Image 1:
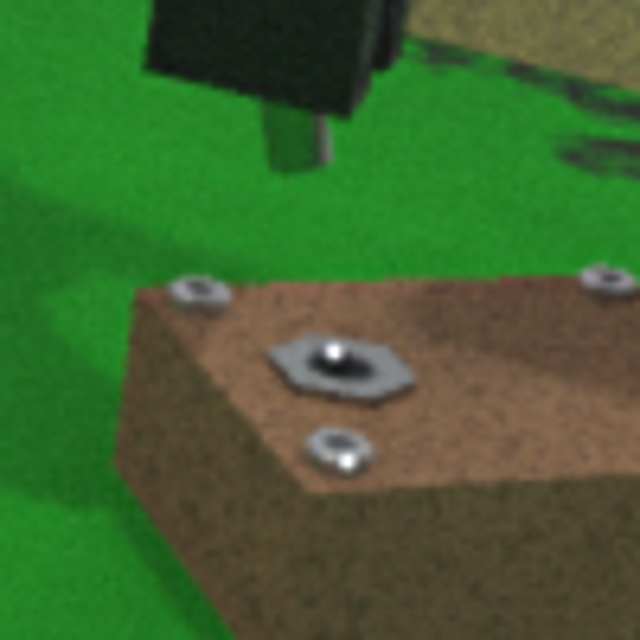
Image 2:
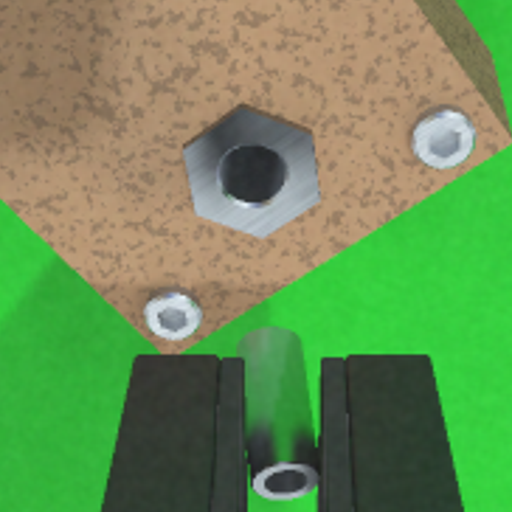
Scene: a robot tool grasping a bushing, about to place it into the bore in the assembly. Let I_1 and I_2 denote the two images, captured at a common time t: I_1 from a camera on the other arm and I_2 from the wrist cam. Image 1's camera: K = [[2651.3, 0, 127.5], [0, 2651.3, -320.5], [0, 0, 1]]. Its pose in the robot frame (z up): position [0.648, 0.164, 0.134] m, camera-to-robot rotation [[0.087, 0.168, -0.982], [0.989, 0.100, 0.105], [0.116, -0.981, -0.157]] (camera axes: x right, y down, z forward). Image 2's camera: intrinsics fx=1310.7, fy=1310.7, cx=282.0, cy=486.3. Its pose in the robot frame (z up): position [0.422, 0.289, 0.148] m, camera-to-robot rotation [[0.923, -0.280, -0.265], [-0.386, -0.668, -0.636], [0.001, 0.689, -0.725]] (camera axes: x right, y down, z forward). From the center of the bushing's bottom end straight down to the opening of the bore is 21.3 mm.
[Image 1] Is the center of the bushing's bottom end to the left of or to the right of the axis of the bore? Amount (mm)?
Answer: 7.1 mm left
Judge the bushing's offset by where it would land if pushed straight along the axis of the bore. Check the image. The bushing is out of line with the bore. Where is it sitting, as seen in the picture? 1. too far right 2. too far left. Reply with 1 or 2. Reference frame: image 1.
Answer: 2
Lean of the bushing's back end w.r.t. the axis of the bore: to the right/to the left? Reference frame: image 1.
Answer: left
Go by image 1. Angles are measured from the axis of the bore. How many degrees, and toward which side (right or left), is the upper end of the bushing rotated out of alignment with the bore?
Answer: 15° to the left
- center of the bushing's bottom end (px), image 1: (300, 162)
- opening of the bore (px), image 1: (342, 365)
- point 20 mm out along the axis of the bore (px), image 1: (366, 182)
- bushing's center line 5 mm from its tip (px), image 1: (293, 116)
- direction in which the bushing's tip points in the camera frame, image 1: [0.16, 0.97, 0.18]
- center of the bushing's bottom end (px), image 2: (268, 348)
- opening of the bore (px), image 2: (252, 176)
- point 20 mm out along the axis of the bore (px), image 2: (249, 283)
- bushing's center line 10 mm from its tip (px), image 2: (279, 430)
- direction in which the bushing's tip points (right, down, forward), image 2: [-0.11, -0.84, 0.53]
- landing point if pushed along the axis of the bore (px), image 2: (270, 230)
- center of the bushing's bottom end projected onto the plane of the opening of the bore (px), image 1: (274, 356)
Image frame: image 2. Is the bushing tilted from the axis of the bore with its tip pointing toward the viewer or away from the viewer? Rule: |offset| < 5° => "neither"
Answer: toward
